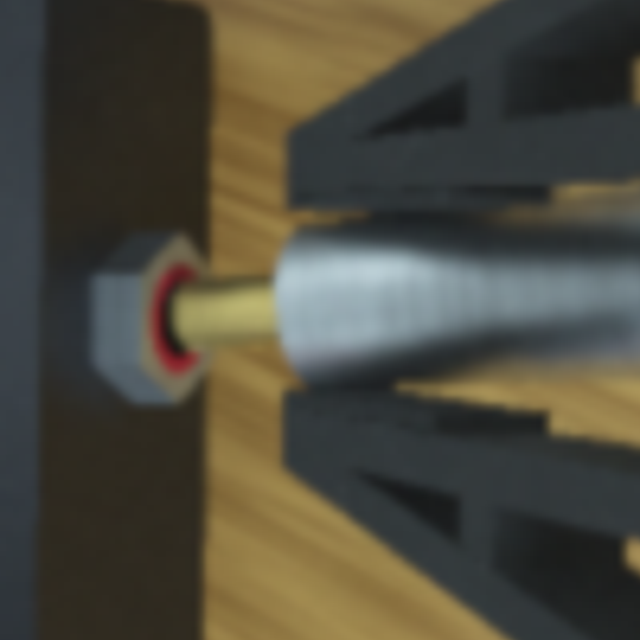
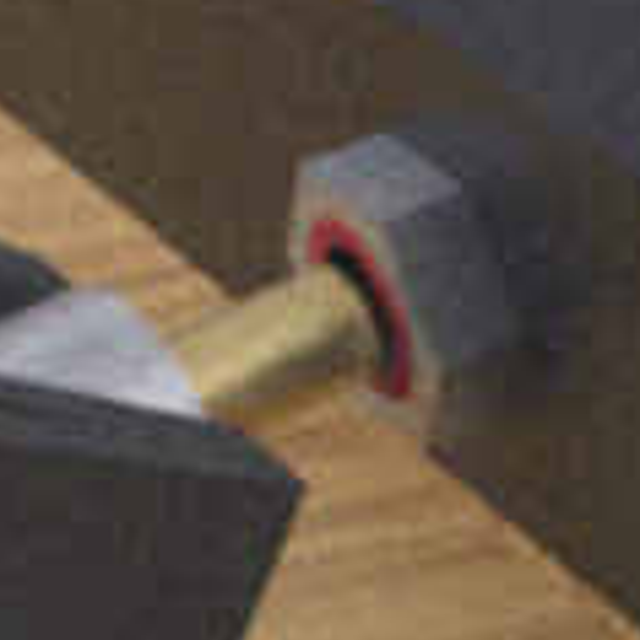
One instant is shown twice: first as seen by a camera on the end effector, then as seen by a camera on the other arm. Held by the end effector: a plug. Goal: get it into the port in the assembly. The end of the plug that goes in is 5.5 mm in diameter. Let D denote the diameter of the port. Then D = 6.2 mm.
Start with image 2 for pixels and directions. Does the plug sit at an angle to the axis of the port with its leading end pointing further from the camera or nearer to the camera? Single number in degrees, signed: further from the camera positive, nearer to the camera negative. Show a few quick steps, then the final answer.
Leading end at [358, 315]
10 mm back along its center line: [163, 410]
If it were straight, that would be at [152, 402]
The difference has a component of 5.9 px nearer to the camera
At about 7.28 px/mm, that's 5.9 / 7.28 = 0.8 mm
Its tail end leans asin(0.8 / 10) = 5° that way, so its leading end points further from the camera
Final answer: 5
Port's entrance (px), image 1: [179, 318]
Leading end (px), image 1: [183, 315]
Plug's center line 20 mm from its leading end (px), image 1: [435, 297]
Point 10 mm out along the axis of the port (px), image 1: [298, 323]
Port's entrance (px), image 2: [361, 309]
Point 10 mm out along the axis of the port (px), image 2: [156, 395]
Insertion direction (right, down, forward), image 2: [0.80, -0.41, 0.43]
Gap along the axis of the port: 0.3 mm
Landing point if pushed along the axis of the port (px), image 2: [364, 313]
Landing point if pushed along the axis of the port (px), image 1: [179, 315]
